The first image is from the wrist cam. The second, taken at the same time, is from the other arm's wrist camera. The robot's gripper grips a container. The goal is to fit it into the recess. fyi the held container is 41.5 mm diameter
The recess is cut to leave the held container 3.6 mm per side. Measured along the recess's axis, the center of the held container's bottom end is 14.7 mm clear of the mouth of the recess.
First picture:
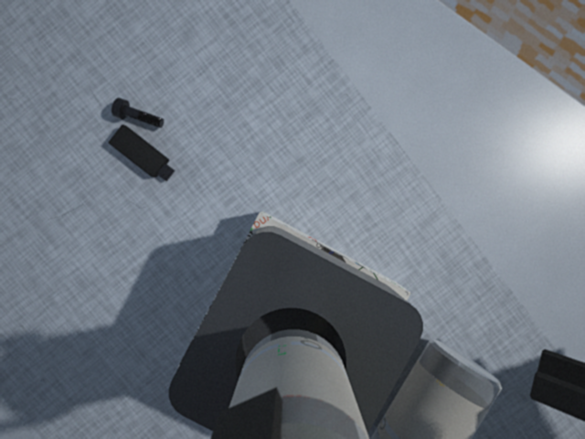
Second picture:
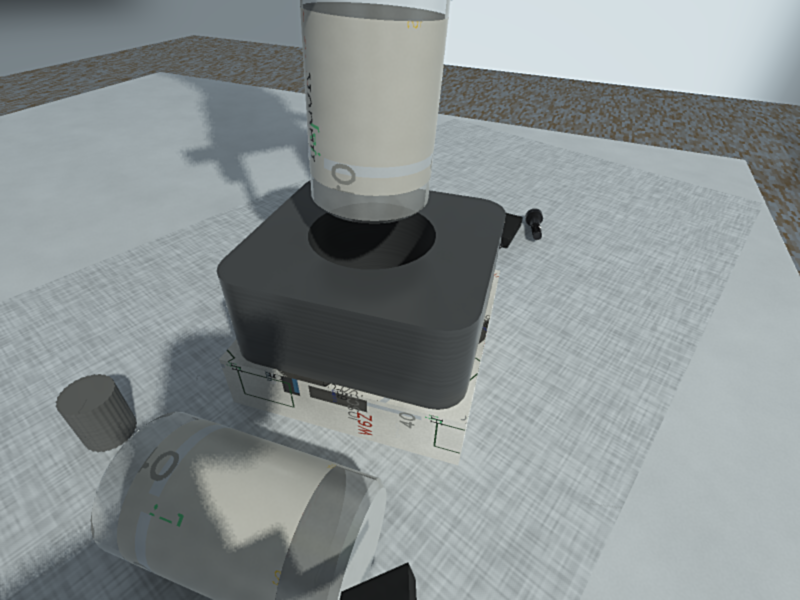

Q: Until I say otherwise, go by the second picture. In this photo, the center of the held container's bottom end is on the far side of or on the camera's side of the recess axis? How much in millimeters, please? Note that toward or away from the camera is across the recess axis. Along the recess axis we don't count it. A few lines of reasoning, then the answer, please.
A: The second picture: leading end at (370, 198), recess at (372, 232)
The first picture: leading end at (293, 380), recess at (291, 362)
Let g be the gap along the axis, d the offset away from the second picture's camera, and s the offset to the right in the second picture
s ≈ -0.5 mm
In the second picture it looks 12.2 mm out along the axis: 0.86 g + 0.51 d = 12.2
In the first picture it looks 0.7 mm across the axis (right is positive): -0.99 d + 0.17 s = 0.7
Solving: g = 14.7 mm, d = -0.8 mm
So: camera's side, 0.8 mm
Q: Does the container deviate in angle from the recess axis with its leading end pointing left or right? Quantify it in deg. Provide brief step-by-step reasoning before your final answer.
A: Leading end at (370, 198)
50 mm back along its center line: (374, 39)
If it were straight, that would be at (366, 39)
The difference has a component of 8.0 px right
At about 3.46 px/mm, that's 8.0 / 3.46 = 2.3 mm
Its rear end leans asin(2.3 / 50) = 3° that way, so its leading end points left
So: left, 3°
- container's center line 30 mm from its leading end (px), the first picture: (293, 420)
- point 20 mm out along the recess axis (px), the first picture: (291, 385)
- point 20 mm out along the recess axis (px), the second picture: (371, 183)
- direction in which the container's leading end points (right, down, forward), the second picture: [-0.07, 0.79, 0.61]
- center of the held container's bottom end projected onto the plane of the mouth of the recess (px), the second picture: (371, 233)
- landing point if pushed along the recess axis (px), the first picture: (292, 363)
